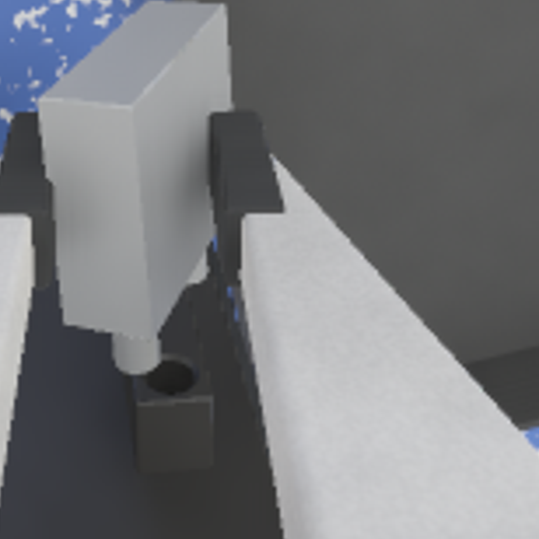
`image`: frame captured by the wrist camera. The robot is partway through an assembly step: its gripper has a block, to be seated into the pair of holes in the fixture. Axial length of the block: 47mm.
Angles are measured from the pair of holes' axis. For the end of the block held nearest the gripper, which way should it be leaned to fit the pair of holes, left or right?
right
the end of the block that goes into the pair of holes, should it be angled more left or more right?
left
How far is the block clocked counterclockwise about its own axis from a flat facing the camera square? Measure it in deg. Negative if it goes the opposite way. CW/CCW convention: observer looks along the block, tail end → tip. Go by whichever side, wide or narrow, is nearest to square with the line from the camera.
-24
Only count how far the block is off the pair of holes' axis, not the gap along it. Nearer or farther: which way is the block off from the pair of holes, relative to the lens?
Nearer
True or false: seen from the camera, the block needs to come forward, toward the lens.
False
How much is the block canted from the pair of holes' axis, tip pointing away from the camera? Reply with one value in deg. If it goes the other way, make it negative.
-2
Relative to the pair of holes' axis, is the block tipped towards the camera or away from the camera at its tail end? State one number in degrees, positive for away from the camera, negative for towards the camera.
2
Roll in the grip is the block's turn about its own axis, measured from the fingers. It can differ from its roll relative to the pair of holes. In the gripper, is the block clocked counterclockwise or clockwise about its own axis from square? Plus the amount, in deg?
22° clockwise
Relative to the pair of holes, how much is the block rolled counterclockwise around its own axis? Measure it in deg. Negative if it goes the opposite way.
-28
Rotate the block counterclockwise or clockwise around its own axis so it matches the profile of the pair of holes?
Counterclockwise
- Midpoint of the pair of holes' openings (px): (160, 327)
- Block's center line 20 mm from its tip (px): (154, 206)
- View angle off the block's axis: 54°
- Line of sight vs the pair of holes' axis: 52°
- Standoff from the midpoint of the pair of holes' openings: 9 mm
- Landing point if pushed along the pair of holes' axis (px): (163, 361)
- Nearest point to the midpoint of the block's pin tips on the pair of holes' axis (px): (161, 283)
